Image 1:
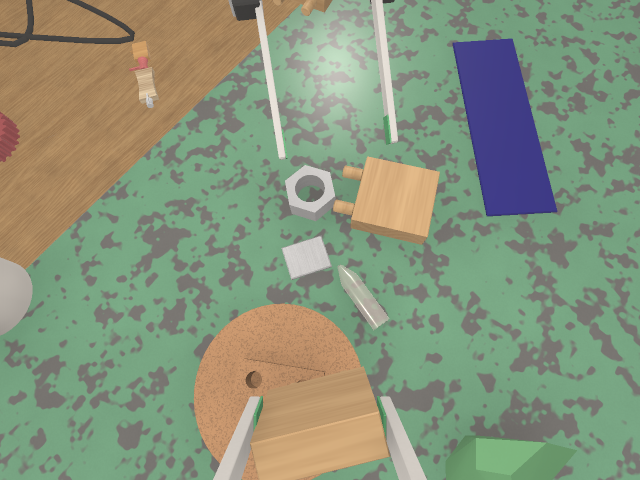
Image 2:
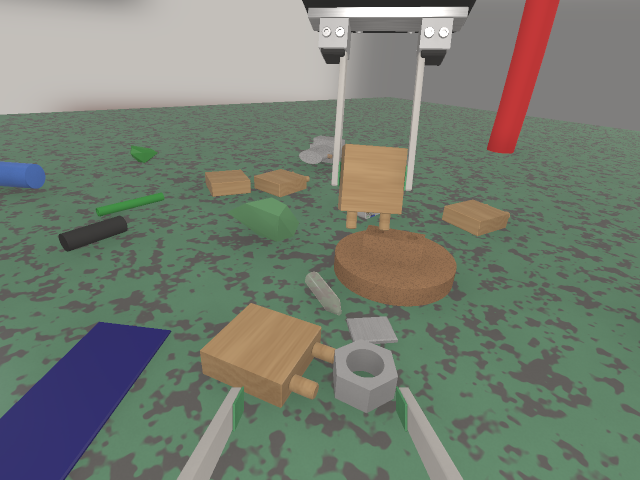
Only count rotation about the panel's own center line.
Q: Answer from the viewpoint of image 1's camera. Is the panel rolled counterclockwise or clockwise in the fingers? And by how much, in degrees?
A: 14° counterclockwise
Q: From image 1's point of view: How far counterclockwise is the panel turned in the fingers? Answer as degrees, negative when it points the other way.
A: 14
